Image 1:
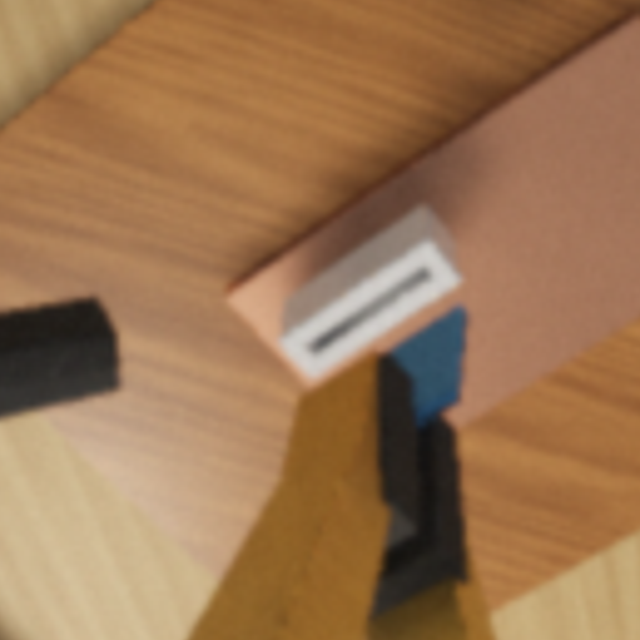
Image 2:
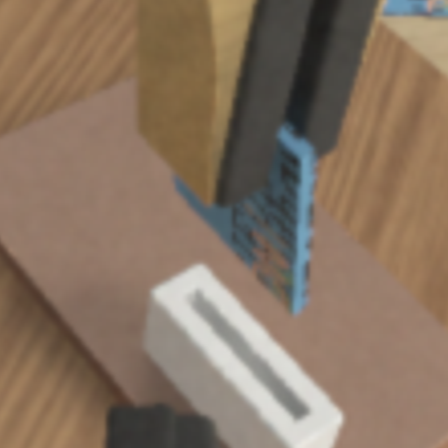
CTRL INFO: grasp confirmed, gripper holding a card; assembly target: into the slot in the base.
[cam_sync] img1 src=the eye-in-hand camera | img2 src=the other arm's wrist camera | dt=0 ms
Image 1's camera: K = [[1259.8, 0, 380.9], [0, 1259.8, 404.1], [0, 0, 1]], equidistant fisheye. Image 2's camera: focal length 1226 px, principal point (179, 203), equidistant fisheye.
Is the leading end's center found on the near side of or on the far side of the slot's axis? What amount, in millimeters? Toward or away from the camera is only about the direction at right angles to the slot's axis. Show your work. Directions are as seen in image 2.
Image 2: leading end at (238, 247), slot at (244, 351)
Image 1: leading end at (399, 348), slot at (368, 311)
Let g be the gap along the axis, d the offset away from image 2's camera, and s the offset to the right in image 2
s ≈ -3.8 mm
In image 2 it looks 12.6 mm out along the axis: 0.57 g + 0.82 d + 0.02 s = 12.6
In image 1 it looks 4.5 mm across the axis (right is positive): 0.97 d - 0.24 s = 4.5
Solving: g = 16.9 mm, d = 3.7 mm
Answer: 3.7 mm to the far side
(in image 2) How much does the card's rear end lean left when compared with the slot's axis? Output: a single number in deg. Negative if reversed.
7
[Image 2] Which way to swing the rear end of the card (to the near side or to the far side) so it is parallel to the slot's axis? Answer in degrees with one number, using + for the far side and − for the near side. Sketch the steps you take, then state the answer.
If it were straight, the card would be seen about 40° from end-on
It's seen about 32° from end-on
Its rear end leans 40 - 32 = 8° to the near side, so its leading end points to the far side
Answer: 8
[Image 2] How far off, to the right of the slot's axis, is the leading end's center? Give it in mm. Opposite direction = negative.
-3.8
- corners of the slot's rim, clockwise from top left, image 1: (304, 345), (424, 265), (434, 277), (314, 356)
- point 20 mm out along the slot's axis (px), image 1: (370, 376)
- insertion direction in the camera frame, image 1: [-0.02, -0.55, 0.83]
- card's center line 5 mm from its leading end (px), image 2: (238, 225)
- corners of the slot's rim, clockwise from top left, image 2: (181, 295), (196, 286), (311, 410), (295, 420)
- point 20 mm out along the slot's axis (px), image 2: (266, 260)
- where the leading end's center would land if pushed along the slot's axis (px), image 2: (222, 324)
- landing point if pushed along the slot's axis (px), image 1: (396, 295)
